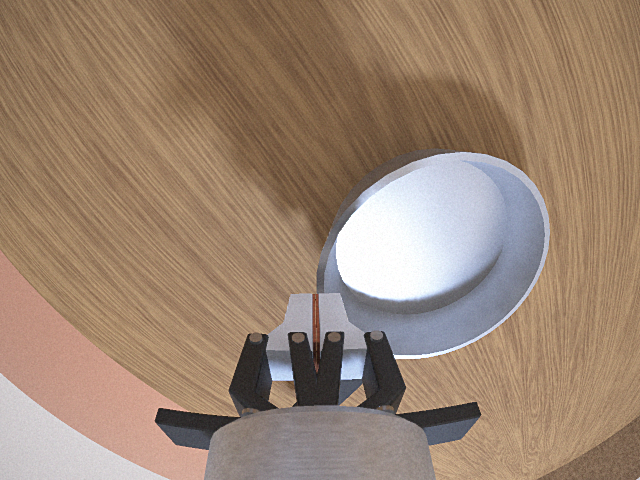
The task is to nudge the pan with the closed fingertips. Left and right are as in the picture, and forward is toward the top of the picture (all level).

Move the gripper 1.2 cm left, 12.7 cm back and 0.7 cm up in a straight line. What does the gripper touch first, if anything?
Nothing
